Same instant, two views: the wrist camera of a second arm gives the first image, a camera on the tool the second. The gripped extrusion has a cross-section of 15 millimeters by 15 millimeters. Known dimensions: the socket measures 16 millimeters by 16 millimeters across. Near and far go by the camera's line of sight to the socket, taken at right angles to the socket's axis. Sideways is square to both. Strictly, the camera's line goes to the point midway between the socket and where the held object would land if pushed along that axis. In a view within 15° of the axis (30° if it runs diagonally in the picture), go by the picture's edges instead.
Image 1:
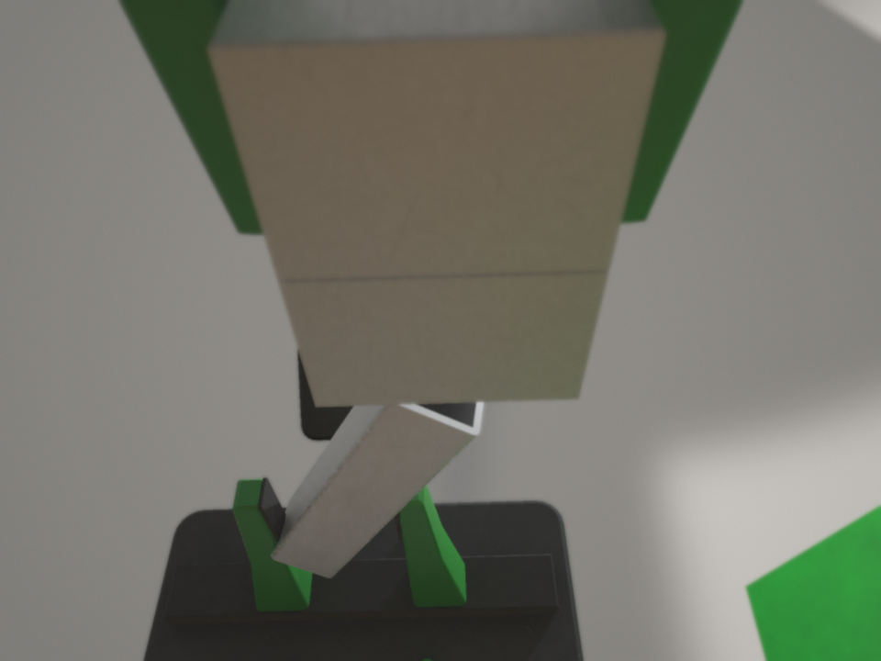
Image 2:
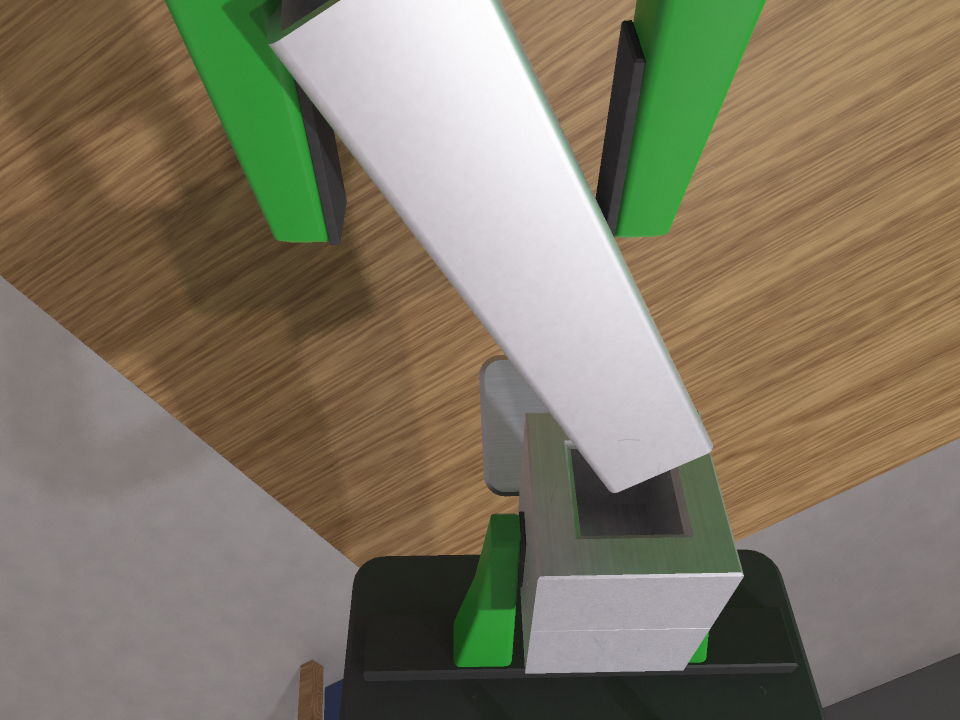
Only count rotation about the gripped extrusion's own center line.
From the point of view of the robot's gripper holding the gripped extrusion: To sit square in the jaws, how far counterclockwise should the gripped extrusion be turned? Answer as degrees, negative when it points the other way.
-11
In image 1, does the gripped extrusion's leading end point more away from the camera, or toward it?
Toward
